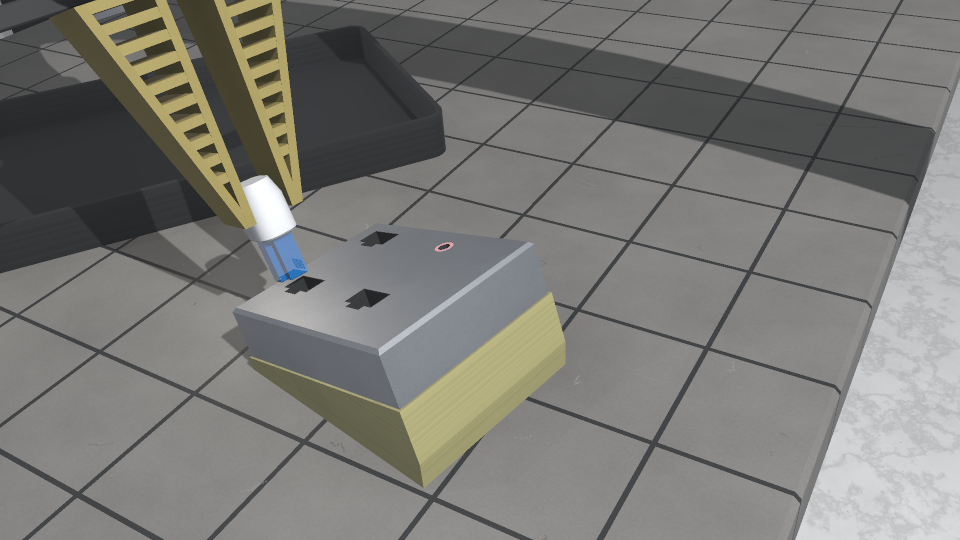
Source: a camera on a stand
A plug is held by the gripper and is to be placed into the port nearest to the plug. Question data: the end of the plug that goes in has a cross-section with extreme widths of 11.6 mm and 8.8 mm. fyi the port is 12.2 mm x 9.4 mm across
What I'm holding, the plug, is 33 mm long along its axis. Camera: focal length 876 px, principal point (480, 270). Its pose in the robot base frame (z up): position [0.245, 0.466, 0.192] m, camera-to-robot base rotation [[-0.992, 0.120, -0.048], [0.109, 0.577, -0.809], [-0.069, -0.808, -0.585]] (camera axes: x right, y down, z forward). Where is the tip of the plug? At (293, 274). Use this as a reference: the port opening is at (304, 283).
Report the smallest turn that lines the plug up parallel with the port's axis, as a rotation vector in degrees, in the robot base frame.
[-5, -4, 0]

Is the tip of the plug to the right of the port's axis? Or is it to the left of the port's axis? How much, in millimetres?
left, 2 mm

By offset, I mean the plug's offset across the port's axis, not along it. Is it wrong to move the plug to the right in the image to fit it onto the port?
No

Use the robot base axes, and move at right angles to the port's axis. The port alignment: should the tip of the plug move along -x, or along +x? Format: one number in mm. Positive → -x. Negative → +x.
4

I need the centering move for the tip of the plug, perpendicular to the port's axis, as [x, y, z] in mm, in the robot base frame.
[-3.7, 5.2, 1.8]

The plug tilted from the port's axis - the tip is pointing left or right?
right

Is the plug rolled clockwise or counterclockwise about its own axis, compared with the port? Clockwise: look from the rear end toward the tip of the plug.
clockwise

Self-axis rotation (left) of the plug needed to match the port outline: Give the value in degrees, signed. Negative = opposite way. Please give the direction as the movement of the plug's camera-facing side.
-6

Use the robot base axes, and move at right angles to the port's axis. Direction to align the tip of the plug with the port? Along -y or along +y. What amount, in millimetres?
+y, 5 mm

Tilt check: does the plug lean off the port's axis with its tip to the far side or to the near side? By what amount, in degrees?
near side, 6 deg

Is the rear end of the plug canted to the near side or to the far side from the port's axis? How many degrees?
far side, 6 deg

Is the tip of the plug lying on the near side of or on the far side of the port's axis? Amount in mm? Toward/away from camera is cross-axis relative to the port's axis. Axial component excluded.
far side, 6 mm

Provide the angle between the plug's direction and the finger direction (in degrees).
4 deg

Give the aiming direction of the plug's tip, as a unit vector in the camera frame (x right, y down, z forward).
[0.35, 0.88, 0.32]

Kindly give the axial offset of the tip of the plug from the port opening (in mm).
2 mm

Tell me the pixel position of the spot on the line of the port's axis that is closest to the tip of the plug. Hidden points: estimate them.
(302, 277)

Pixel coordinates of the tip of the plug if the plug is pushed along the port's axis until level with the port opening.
(295, 280)

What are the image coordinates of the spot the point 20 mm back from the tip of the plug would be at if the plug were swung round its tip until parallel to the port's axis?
(270, 219)
